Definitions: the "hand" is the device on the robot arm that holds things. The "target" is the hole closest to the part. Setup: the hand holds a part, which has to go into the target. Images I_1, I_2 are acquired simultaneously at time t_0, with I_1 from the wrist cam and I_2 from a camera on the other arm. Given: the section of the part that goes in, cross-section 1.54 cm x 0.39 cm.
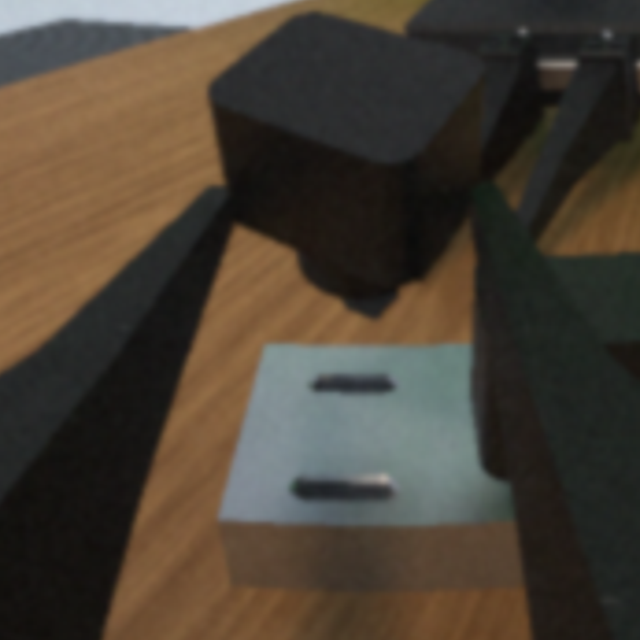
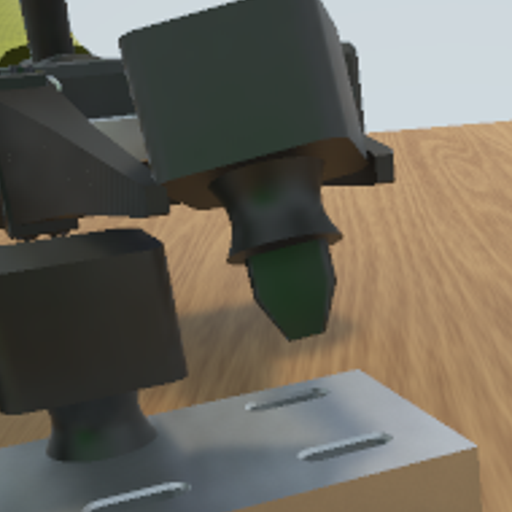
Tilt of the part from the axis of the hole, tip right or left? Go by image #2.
right
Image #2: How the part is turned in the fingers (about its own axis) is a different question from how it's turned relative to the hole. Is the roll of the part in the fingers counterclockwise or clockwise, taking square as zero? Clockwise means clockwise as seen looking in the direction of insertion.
clockwise
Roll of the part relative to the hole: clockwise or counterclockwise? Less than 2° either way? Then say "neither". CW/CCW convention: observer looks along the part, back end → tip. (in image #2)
clockwise
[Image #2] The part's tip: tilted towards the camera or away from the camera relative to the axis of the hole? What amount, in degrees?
21° towards
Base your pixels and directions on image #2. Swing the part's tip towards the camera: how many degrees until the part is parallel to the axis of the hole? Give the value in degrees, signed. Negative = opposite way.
-21
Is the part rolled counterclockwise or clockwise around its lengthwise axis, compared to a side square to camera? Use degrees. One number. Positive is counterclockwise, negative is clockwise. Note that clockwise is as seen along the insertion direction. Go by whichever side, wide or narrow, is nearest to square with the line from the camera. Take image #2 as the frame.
-12
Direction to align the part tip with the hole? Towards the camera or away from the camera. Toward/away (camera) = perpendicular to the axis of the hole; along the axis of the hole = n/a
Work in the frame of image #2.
towards
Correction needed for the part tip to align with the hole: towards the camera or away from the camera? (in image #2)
towards
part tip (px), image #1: (362, 311)
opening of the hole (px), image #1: (353, 383)
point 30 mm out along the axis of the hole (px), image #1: (347, 250)
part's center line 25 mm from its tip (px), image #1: (355, 215)
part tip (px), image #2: (307, 337)
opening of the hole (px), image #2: (345, 446)
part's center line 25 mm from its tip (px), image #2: (272, 196)
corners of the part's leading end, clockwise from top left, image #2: (287, 341), (324, 332), (326, 332), (290, 341)
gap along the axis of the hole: 20.0 mm
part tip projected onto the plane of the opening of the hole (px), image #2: (321, 440)
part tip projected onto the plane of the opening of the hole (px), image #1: (365, 399)
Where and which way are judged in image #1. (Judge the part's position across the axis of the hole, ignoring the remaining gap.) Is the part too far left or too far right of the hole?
right
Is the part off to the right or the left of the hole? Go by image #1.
It's off to the right.
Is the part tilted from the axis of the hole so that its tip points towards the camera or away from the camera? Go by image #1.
away
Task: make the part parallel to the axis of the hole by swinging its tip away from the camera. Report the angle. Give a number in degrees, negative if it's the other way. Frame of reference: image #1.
-21
